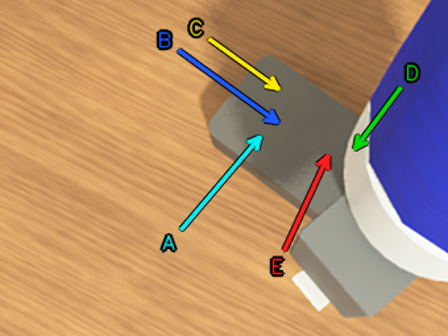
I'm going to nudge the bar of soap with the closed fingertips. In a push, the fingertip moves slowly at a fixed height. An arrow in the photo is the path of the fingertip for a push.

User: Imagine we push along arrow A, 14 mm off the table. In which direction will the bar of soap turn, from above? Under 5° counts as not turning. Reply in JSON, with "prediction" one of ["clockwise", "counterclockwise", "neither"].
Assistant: {"prediction": "clockwise"}
